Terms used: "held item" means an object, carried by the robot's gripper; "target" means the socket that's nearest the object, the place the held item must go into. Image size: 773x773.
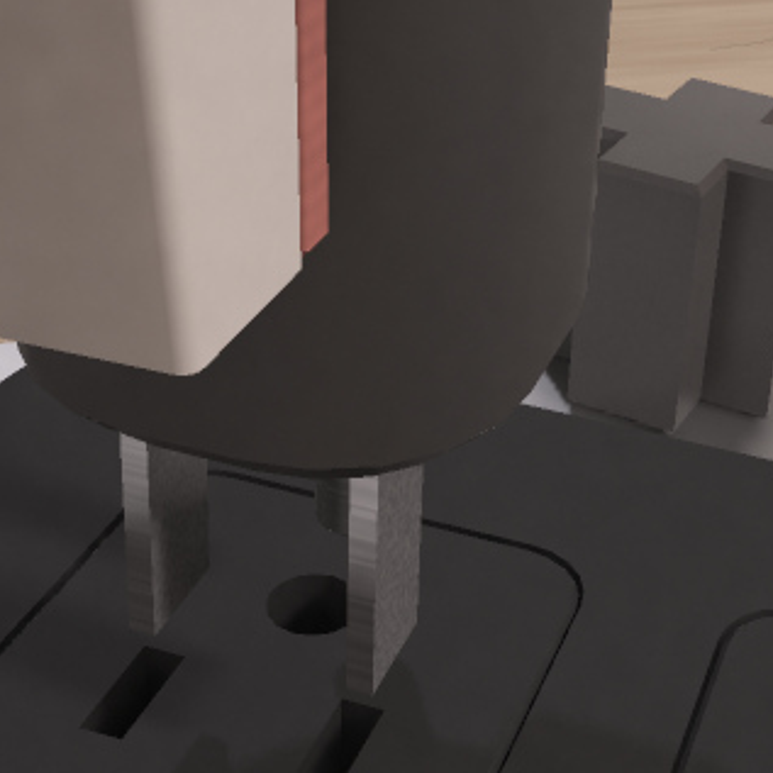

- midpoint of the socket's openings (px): (273, 662)
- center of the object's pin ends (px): (314, 575)
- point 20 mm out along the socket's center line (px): (274, 376)
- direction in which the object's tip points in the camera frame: [-0.08, 0.89, 0.45]
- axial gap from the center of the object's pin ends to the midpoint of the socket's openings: 7 mm
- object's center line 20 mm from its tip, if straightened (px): (318, 270)
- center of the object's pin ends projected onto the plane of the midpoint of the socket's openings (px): (312, 673)
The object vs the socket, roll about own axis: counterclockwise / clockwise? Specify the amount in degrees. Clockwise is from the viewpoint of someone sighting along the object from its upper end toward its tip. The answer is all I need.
0 degrees
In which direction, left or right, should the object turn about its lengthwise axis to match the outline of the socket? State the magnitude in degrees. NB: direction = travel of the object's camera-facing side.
0 degrees
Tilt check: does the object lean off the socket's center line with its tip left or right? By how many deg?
0 degrees
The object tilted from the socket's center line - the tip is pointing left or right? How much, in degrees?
0 degrees
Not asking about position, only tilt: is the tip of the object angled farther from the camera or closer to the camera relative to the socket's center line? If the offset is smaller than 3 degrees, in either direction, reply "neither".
neither
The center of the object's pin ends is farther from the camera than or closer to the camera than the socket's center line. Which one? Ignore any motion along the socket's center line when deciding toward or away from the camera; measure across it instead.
closer
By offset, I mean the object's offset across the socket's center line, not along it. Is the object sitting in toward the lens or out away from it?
in
